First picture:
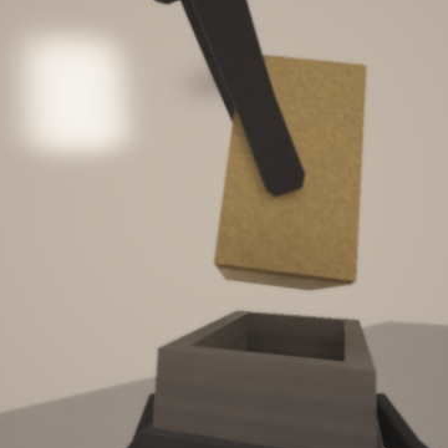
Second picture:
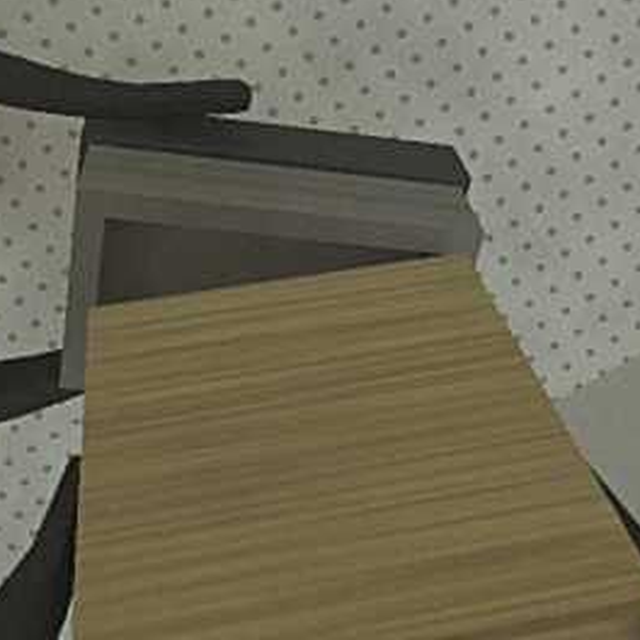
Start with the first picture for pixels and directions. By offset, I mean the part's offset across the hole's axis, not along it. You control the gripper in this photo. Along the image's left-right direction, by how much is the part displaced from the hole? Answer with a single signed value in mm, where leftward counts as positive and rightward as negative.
+2.4 mm
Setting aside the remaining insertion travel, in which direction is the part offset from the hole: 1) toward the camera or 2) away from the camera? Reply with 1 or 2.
2
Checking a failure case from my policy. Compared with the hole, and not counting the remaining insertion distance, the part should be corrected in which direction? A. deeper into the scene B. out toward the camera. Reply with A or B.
B
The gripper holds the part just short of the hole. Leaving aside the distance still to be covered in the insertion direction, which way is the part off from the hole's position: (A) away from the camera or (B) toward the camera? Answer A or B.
A
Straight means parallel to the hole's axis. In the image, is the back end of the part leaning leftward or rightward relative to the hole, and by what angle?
Rightward, 4°
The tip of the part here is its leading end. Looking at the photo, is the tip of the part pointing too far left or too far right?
It's pointing too far left.
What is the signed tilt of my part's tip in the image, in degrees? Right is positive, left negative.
-4°
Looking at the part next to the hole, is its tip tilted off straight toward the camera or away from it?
Its tip is tilted off toward the camera.
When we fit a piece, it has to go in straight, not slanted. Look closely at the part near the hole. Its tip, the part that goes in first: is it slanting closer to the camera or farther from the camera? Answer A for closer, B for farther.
A
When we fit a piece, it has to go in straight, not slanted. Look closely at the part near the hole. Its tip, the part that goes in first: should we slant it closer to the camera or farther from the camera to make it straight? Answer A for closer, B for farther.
B
